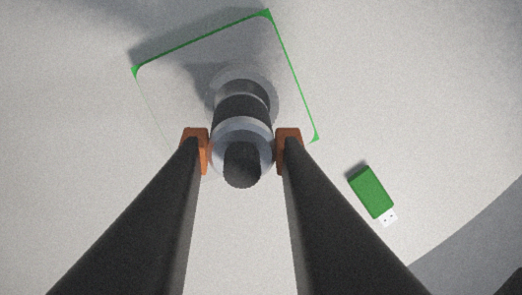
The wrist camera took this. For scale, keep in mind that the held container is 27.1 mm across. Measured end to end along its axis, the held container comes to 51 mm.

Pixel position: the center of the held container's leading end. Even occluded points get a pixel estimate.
[241, 116]
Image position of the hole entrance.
[241, 106]
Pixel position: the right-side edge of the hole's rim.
[270, 107]
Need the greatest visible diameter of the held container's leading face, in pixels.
47
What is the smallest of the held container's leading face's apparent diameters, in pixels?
43
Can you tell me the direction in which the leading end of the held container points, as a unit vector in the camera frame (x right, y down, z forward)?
[-0.02, -0.27, 0.96]
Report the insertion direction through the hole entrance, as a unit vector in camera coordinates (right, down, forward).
[0.00, -0.20, 0.98]
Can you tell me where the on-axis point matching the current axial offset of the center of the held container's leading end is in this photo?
[241, 113]
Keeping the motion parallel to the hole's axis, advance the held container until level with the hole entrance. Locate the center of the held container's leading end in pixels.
[241, 108]
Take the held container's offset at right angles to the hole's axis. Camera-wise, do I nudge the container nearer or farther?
nearer
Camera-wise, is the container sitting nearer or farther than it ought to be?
farther
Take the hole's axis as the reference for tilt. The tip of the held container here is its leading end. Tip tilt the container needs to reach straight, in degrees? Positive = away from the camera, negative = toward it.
+4°
